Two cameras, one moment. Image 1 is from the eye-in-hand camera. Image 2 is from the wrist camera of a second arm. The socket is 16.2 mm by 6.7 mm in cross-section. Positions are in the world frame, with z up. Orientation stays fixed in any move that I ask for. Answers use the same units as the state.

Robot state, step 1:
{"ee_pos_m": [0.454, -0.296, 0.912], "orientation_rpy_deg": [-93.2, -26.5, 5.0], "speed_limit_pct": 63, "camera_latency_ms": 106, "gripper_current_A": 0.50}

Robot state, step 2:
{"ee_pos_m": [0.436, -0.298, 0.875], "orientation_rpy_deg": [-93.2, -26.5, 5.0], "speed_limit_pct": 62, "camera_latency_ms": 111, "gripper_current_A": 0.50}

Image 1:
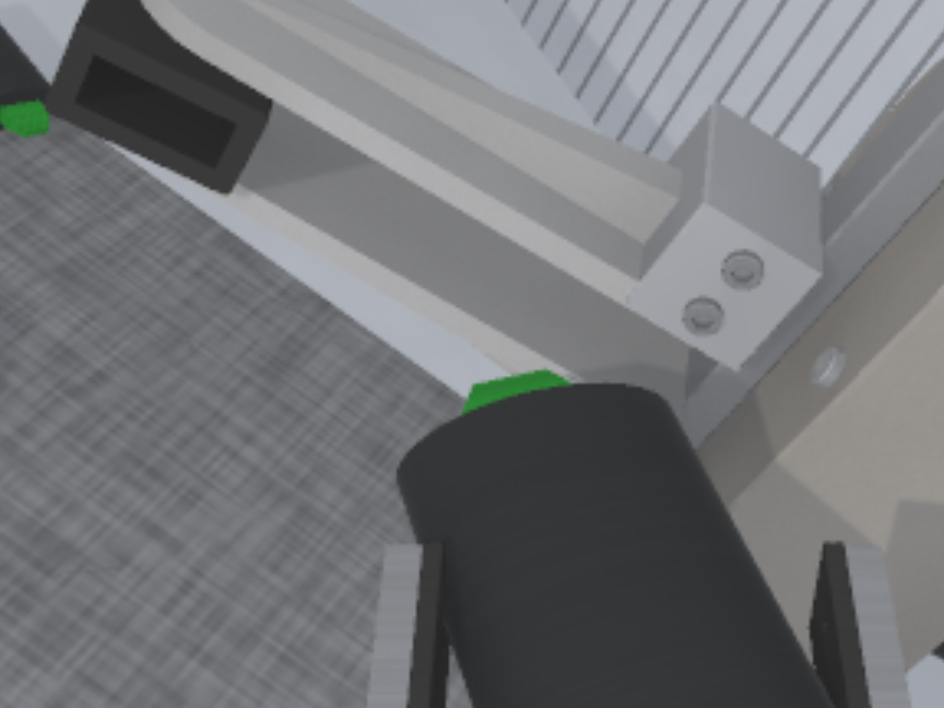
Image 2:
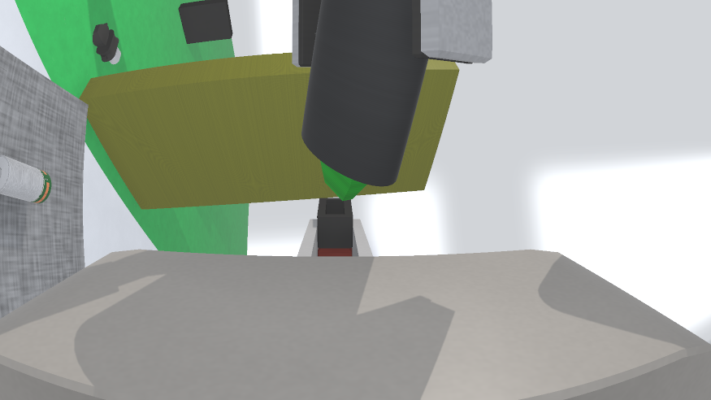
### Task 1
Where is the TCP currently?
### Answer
[0.436, -0.298, 0.875]
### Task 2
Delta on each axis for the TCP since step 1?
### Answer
[-0.018, -0.002, -0.037]
